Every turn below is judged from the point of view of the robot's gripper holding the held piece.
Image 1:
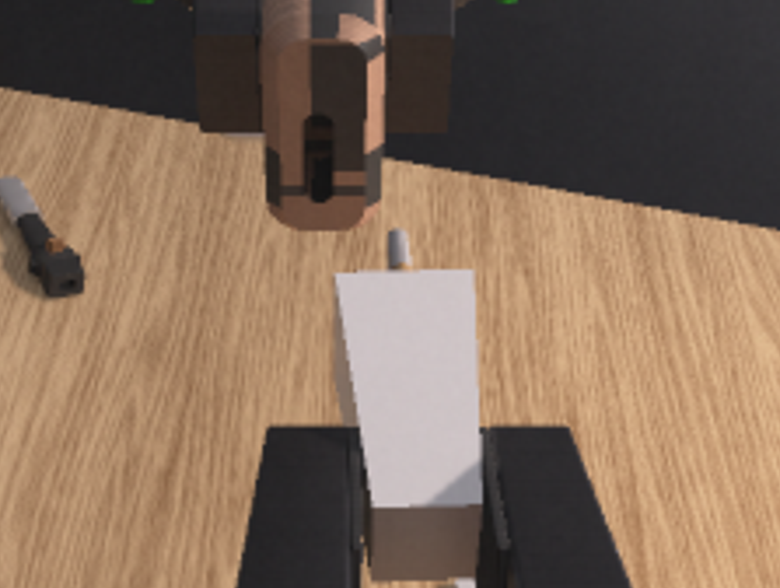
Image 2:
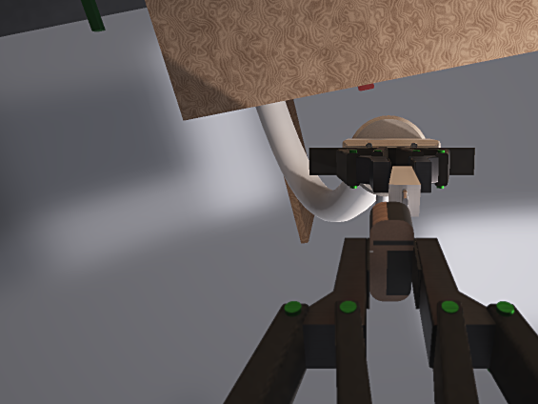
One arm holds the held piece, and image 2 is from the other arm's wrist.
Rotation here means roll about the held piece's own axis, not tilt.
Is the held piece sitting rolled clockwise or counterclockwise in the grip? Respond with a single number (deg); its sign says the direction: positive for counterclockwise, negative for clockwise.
0.0
